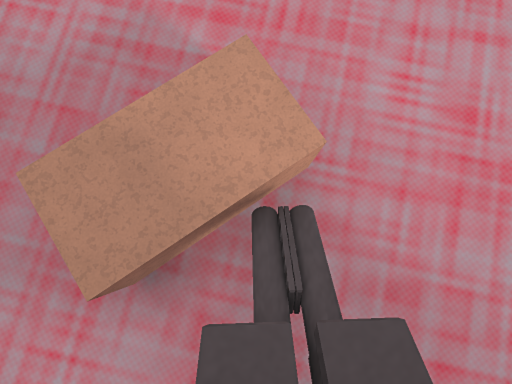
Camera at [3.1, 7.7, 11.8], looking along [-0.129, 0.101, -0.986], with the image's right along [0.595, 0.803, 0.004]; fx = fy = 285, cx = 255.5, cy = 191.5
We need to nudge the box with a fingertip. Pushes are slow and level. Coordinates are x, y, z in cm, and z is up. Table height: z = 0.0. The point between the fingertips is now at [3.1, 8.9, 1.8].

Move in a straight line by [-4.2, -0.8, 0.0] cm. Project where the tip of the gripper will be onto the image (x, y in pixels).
[194, 138]

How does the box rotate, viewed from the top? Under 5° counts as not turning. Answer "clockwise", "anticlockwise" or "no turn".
anticlockwise
